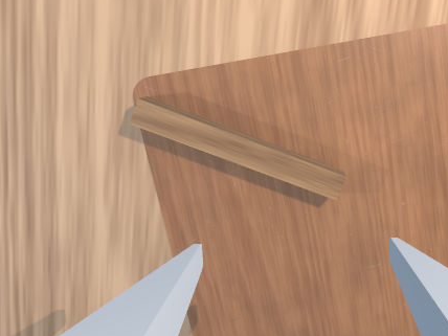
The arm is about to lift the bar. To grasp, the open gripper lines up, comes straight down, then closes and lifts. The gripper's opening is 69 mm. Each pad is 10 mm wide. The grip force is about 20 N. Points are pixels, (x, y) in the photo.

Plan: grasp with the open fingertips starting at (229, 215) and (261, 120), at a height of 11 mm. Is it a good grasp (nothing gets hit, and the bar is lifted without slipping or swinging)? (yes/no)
yes
